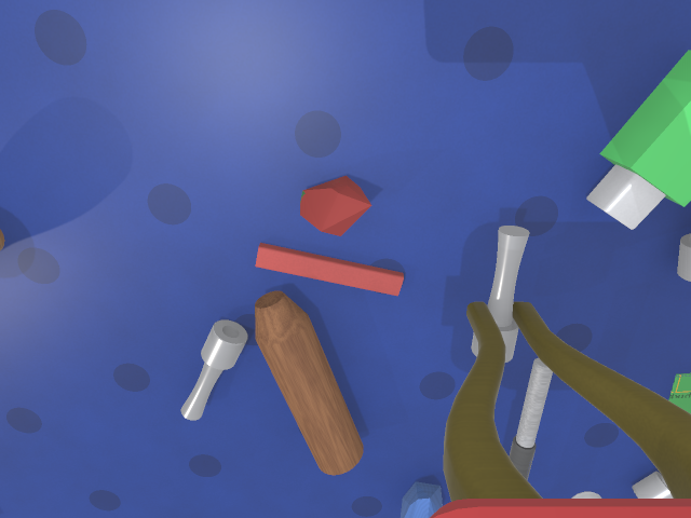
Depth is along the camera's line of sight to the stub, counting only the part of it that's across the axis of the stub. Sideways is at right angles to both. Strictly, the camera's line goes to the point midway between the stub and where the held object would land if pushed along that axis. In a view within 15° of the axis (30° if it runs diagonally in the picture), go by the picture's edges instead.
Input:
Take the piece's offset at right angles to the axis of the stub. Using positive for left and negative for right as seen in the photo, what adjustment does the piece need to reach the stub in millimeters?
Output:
-17.5 mm

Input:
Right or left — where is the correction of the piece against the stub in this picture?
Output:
Right

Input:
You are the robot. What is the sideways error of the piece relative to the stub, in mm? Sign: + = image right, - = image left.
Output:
-17.5 mm
